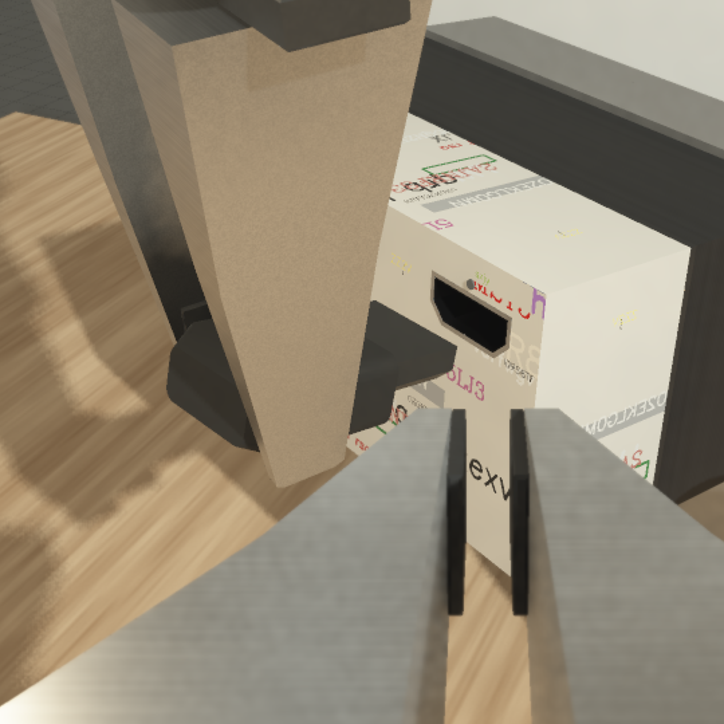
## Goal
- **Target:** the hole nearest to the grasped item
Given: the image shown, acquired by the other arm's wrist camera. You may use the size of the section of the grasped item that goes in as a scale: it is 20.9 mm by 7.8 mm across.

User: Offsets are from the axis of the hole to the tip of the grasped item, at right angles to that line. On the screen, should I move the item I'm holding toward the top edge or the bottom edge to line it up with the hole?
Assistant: top
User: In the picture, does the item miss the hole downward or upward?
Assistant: It misses downward in the picture.
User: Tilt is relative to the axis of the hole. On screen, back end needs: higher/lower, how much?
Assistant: Lower, 2.4°
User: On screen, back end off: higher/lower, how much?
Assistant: Higher, 2.4°
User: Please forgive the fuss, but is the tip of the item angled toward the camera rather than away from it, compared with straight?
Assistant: No
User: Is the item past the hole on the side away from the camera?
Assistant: No
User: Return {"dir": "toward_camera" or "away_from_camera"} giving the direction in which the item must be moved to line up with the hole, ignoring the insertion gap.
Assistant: {"dir": "away_from_camera"}
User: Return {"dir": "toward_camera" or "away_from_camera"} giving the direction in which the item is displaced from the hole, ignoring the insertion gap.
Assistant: {"dir": "toward_camera"}
